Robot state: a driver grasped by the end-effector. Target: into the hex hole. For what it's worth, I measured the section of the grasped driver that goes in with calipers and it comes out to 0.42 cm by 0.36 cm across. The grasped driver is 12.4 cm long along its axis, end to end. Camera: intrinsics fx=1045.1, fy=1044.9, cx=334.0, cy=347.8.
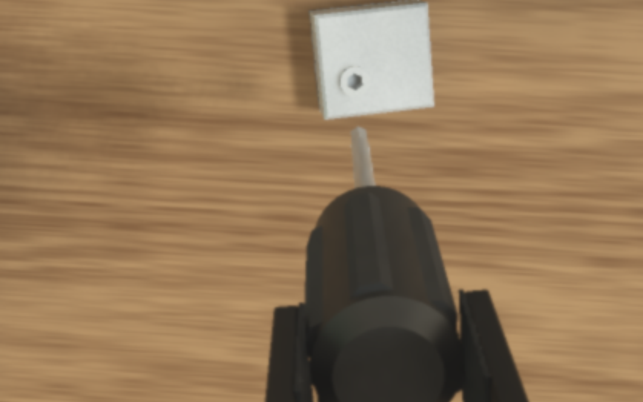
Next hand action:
Swing the driver's tail end 5° right and 5° up in the image, pivoting on its tip. Move the driver 4.2 mm right and 6.5 mm up in the image. Then guide it straight in.
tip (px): (358, 134)
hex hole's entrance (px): (355, 81)
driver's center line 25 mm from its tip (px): (362, 164)
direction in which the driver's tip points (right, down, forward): [-0.01, -0.44, 0.90]
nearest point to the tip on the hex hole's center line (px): (376, 106)
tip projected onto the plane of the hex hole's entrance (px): (339, 106)
